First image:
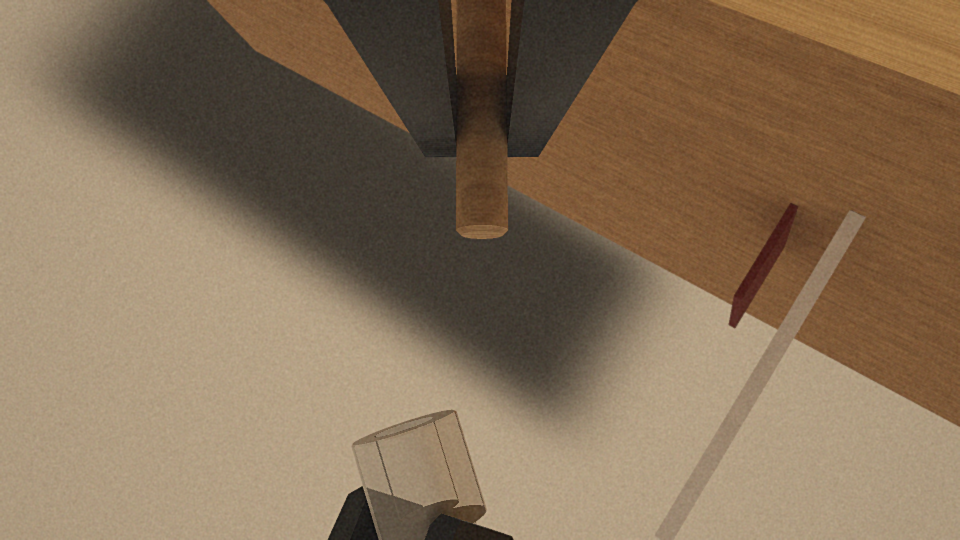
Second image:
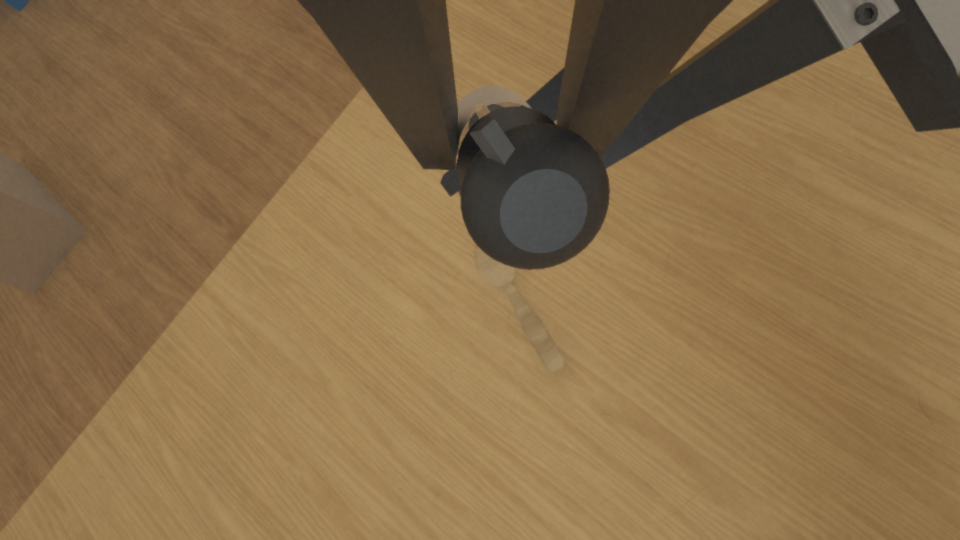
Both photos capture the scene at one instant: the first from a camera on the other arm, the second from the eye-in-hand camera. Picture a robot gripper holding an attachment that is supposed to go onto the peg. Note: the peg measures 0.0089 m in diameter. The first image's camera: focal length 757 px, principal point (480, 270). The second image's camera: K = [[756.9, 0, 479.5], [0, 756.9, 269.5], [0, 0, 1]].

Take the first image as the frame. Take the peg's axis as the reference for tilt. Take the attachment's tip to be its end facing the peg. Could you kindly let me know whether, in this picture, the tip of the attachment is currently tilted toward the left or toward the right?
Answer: The tip is tilted toward the left.
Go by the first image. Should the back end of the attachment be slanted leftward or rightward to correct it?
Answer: It should be slanted leftward.
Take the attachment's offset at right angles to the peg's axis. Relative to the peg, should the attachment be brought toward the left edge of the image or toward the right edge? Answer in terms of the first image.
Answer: It should be brought toward the right edge.
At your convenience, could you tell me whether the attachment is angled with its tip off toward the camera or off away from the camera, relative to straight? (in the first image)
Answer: Toward
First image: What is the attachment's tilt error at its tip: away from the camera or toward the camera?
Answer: The tip is off by 3° toward the camera.
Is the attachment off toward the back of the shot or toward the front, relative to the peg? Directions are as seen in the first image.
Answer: Toward the front
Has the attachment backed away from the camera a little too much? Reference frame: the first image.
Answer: No
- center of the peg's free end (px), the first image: (482, 235)
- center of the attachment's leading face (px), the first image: (403, 426)
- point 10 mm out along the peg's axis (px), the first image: (482, 293)
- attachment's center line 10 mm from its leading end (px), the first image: (423, 489)
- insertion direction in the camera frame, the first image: [0.00, -0.99, 0.14]
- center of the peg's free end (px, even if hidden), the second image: (488, 194)
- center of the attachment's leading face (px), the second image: (491, 127)
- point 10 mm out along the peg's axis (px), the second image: (489, 195)
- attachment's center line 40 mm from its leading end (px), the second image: (530, 190)
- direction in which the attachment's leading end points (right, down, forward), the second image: [-0.14, -0.41, 0.90]
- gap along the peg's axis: 31.6 mm
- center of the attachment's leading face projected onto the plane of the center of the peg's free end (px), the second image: (487, 132)
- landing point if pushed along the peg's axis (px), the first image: (405, 225)
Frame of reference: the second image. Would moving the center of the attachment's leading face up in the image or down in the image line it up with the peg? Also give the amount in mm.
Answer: down, 14.8 mm
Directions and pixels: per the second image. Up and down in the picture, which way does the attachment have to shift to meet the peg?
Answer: Down
